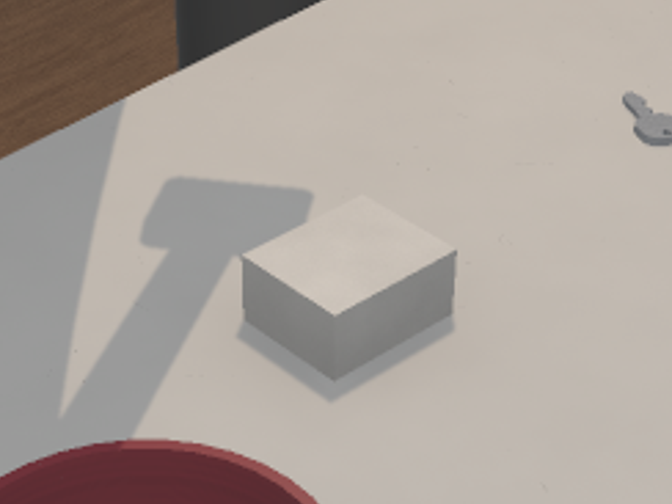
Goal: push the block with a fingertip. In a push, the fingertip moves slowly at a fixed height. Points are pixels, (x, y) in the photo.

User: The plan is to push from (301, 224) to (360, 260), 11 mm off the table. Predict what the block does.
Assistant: It slides, and turns clockwise by about 20° (seen from above).

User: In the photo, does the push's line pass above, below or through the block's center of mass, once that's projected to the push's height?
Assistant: Above it
